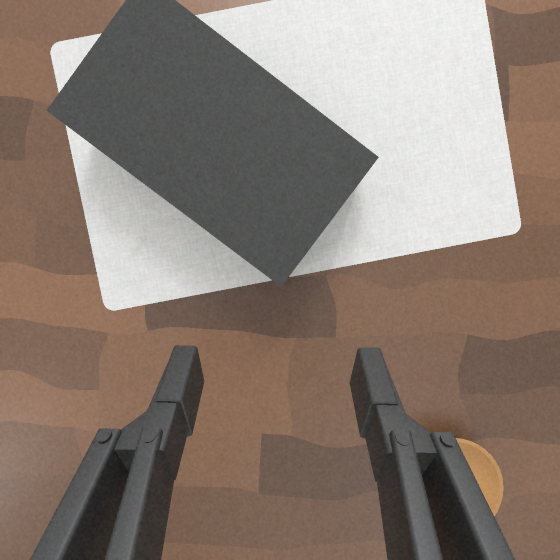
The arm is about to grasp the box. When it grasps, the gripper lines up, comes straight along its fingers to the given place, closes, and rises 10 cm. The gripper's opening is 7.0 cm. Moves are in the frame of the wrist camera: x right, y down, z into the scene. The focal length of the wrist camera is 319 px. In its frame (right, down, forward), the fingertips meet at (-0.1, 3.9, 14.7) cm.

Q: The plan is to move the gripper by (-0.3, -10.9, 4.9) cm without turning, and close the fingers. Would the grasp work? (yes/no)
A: no

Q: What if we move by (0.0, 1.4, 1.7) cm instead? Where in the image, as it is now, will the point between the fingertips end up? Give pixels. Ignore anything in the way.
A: (277, 384)

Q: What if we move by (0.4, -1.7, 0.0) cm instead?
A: (286, 328)

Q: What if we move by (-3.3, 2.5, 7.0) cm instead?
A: (229, 374)

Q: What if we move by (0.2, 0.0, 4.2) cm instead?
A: (282, 346)
